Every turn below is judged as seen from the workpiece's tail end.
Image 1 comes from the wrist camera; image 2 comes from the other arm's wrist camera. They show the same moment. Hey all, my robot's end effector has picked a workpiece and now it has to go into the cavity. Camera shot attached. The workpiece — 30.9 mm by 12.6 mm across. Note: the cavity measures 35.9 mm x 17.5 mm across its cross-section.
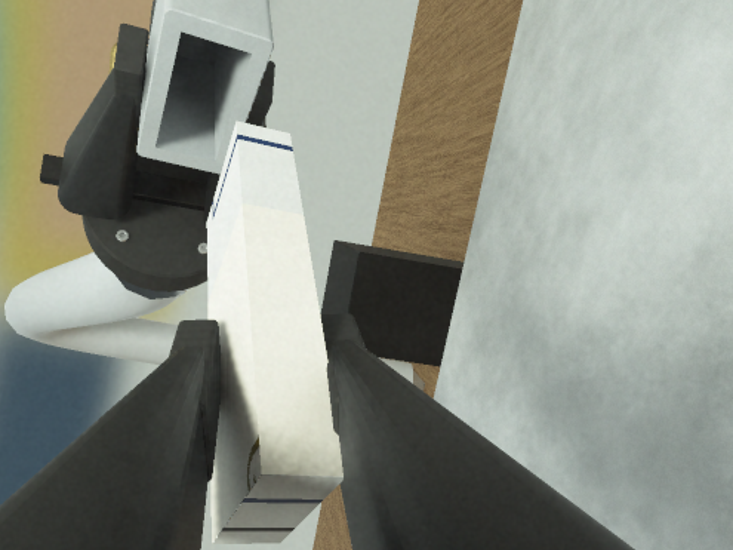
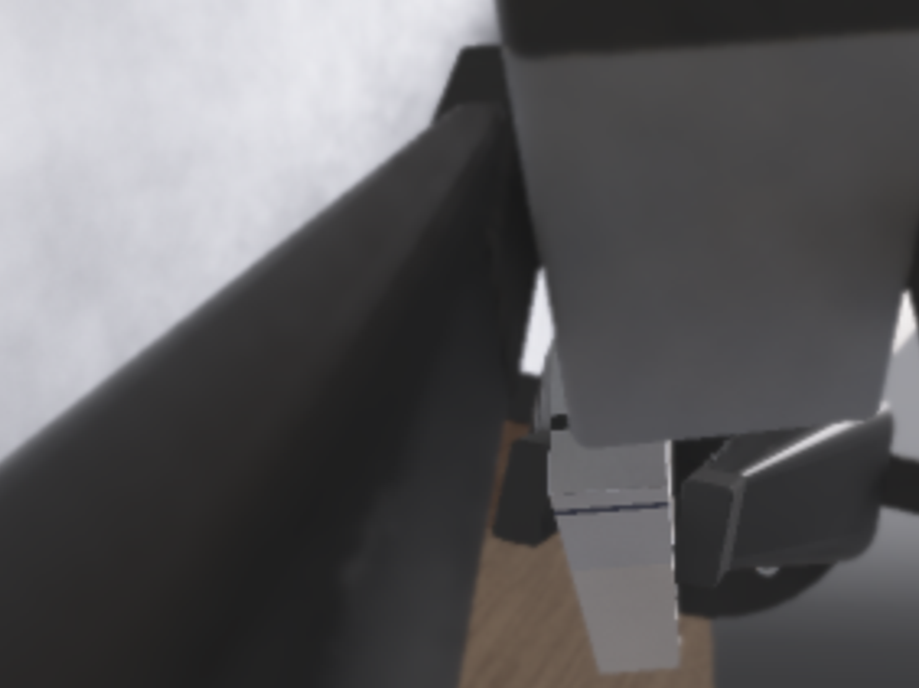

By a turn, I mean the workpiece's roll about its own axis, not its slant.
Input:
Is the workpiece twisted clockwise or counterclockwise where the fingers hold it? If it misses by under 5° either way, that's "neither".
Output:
Clockwise
